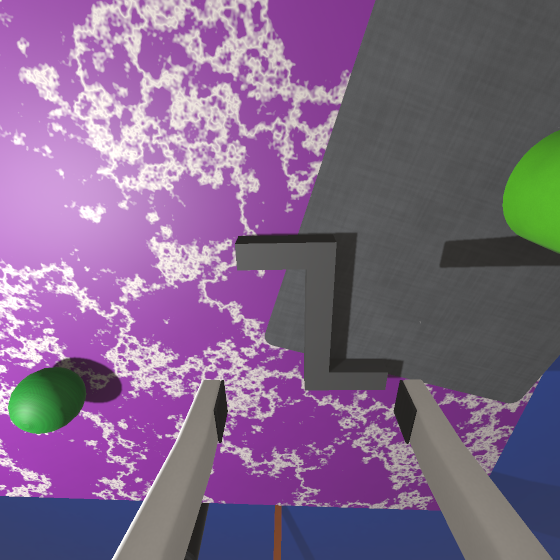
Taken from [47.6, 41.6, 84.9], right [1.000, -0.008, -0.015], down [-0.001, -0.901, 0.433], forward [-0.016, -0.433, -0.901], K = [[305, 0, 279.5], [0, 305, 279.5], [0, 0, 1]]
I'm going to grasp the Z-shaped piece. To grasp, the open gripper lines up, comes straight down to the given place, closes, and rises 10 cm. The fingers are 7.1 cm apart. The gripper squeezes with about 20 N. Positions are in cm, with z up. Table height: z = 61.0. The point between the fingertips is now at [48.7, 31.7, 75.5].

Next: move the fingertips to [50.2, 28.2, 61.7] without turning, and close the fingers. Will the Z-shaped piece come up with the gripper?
Yes.

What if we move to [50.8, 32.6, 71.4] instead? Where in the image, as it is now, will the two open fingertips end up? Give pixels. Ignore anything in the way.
[277, 322] and [413, 321]

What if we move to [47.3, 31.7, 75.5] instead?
[194, 395] and [363, 395]
